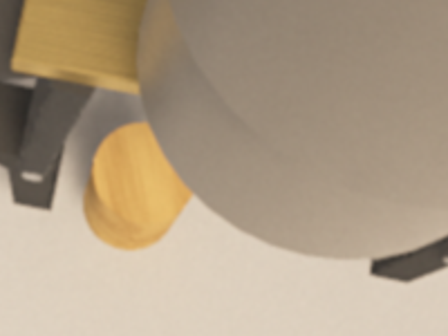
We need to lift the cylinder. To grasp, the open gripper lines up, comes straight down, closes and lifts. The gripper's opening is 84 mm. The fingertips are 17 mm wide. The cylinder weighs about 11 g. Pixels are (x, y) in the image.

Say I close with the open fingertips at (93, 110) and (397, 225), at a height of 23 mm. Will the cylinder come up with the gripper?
No.
